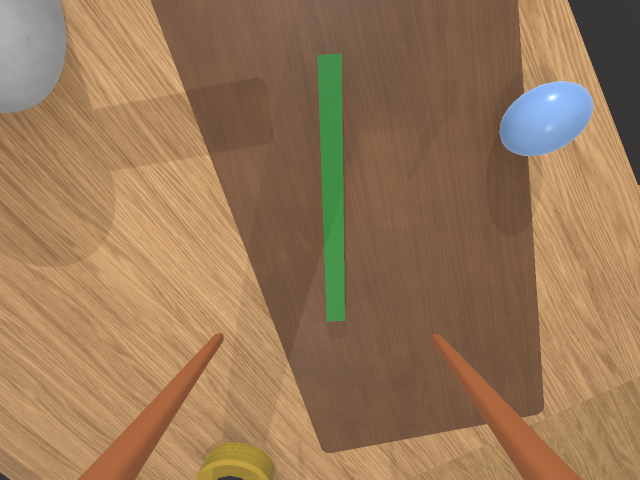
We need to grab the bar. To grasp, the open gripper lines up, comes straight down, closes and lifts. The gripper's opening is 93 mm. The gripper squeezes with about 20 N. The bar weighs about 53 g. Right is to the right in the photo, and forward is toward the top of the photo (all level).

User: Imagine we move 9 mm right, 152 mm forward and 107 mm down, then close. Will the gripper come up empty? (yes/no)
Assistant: no

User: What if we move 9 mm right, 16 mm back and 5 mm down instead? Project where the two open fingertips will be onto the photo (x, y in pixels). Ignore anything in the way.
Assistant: (249, 358) and (440, 359)

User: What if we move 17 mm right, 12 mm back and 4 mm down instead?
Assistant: (264, 353) and (460, 354)
